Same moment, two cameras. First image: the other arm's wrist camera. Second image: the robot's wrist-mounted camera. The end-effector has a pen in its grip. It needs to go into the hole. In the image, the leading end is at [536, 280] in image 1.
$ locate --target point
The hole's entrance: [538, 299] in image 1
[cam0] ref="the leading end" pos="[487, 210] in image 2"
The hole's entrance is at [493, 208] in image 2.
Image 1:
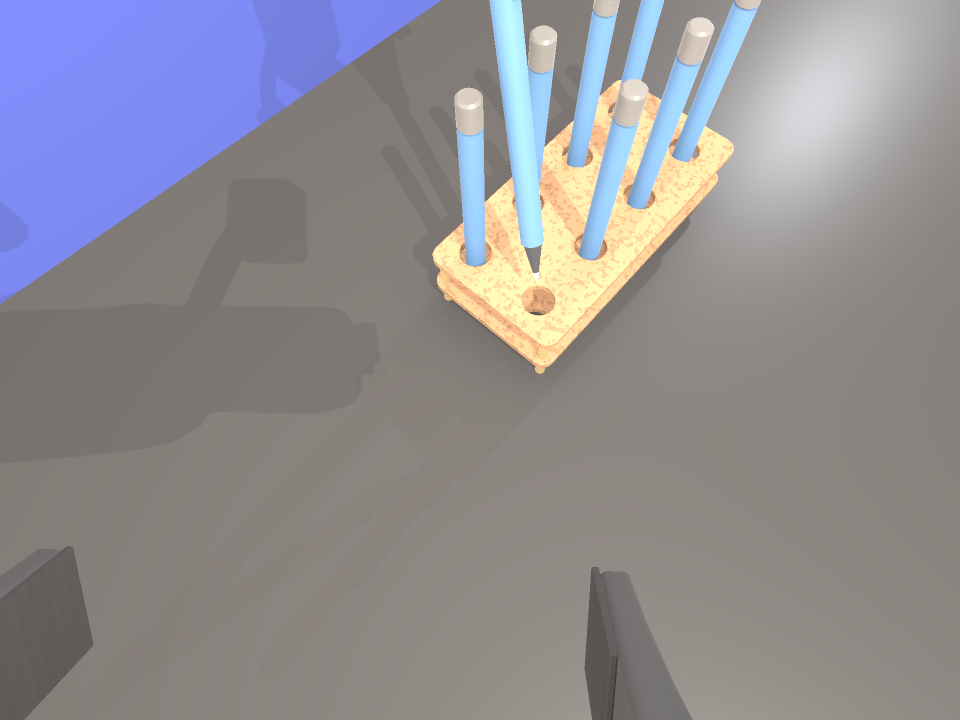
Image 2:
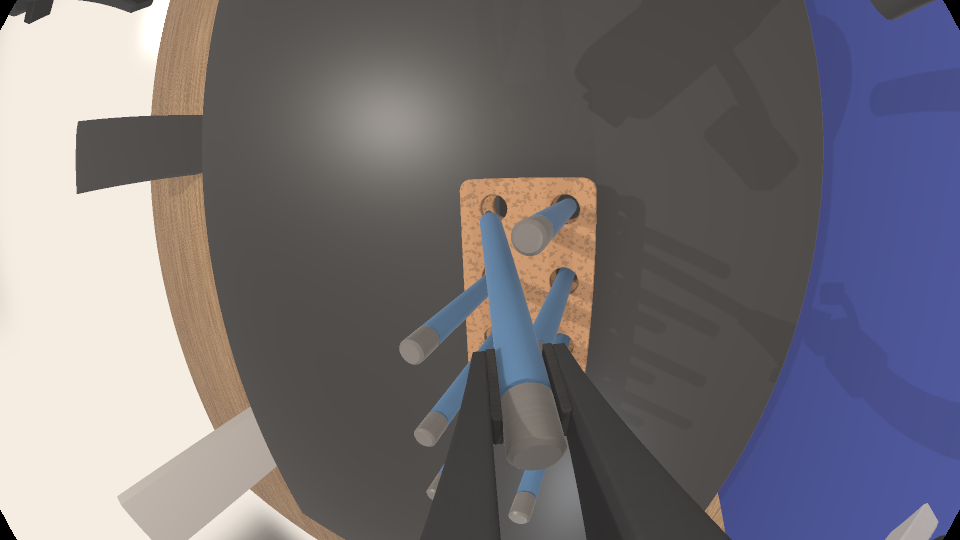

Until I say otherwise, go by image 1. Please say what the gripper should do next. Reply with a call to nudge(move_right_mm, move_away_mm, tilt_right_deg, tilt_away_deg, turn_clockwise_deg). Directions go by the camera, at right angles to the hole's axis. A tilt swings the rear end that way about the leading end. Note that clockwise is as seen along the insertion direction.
nudge(1.9, -0.8, 12, -22, 0)
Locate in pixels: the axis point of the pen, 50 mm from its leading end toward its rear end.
[524, 174]
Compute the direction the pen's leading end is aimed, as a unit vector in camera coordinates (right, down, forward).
[0.16, 0.71, 0.69]
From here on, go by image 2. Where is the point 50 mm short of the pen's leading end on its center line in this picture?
[495, 247]
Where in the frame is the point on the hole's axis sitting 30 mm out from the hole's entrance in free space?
[473, 213]
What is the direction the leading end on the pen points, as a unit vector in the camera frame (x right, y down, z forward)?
[-0.04, -0.44, 0.90]
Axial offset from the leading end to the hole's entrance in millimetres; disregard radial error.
15.3 mm
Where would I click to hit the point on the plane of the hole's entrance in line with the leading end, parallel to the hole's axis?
[496, 207]
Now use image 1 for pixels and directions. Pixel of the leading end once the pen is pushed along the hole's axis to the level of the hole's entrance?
[534, 297]
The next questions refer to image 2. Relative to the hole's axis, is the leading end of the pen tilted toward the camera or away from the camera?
Away
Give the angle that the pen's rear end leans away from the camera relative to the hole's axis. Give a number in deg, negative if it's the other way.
-19
